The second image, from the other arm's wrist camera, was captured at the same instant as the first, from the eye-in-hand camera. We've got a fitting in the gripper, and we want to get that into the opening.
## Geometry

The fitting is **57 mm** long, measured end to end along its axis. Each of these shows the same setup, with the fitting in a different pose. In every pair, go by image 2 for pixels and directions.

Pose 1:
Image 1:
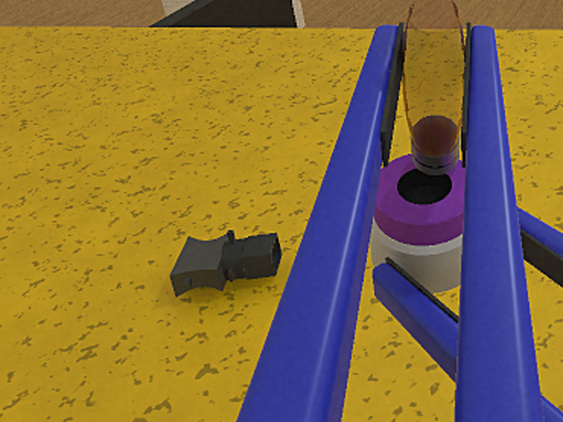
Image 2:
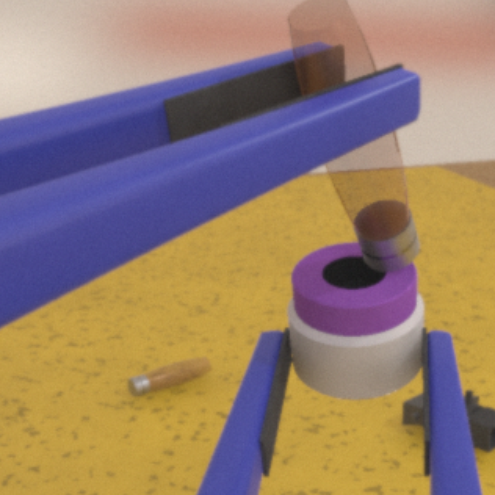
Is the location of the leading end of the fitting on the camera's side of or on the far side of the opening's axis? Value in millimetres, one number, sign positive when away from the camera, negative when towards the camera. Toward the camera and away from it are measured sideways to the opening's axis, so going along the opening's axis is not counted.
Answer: 4.6
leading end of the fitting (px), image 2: [391, 251]

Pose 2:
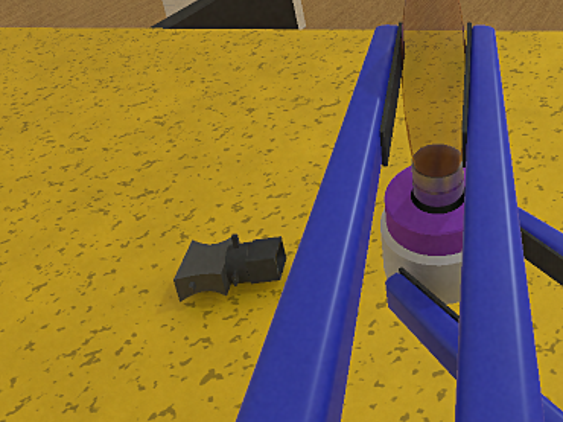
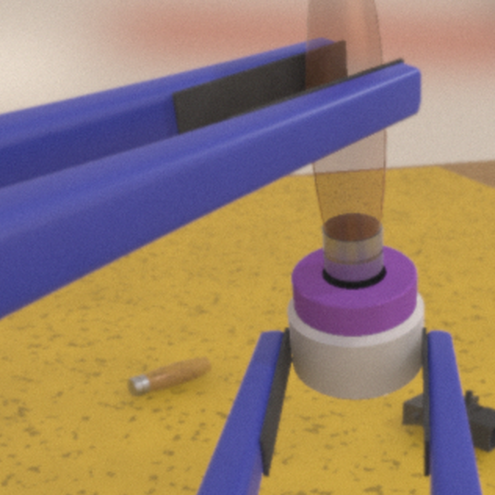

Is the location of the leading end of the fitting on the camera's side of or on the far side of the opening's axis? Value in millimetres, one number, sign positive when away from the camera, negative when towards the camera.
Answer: 0.0
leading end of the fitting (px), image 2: [354, 266]

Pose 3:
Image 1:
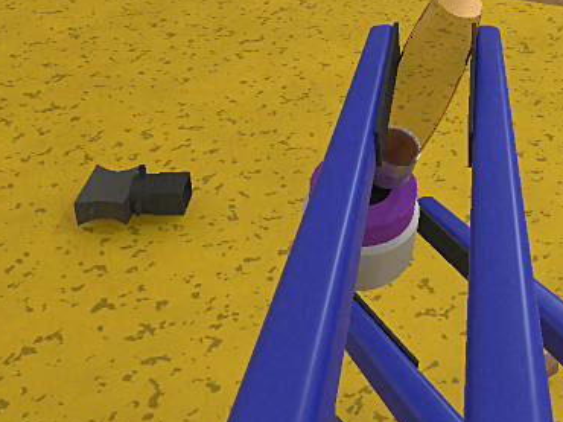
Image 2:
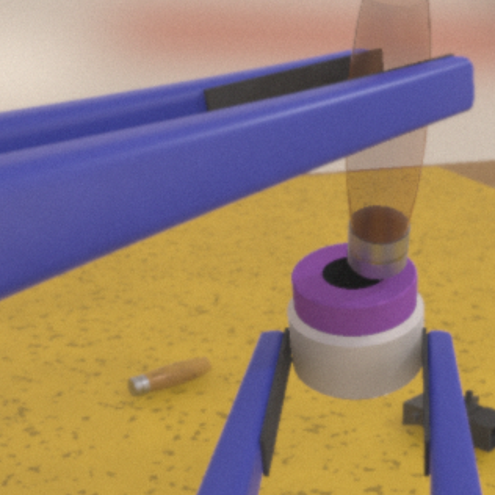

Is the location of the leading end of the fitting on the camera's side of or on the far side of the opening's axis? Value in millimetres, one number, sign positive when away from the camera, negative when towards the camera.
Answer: -2.0
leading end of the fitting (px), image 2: [377, 260]
